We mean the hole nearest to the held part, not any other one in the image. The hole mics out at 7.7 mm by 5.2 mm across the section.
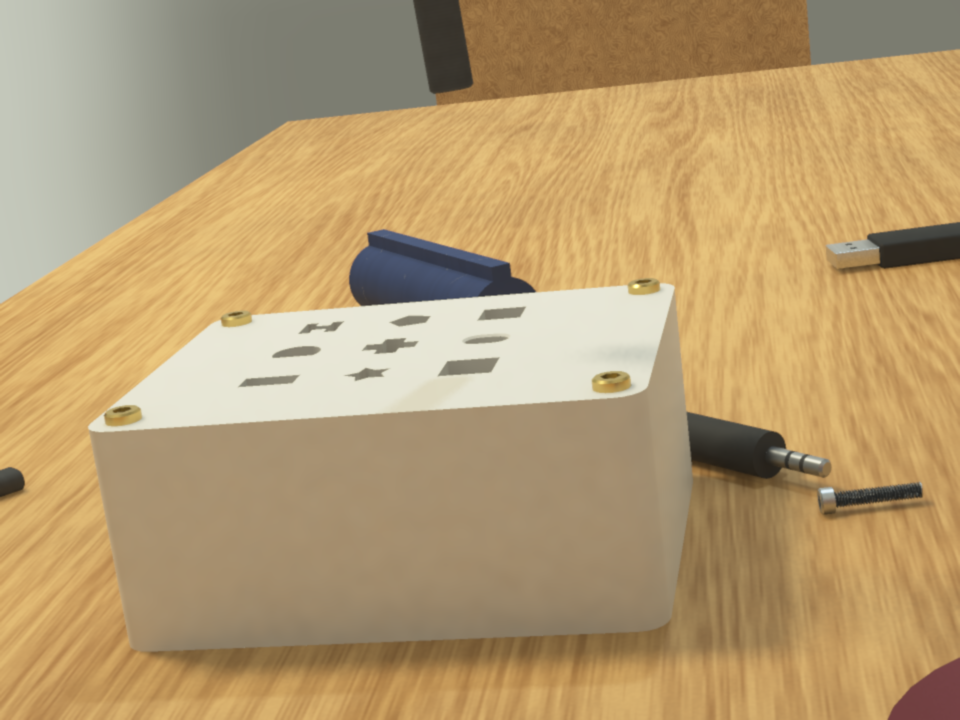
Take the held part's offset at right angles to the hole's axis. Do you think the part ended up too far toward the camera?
Yes

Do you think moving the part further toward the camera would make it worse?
Yes

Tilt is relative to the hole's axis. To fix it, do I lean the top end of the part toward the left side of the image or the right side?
Right side

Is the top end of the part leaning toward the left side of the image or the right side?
Left side

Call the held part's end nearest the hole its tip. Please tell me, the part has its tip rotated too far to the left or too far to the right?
Too far to the right.
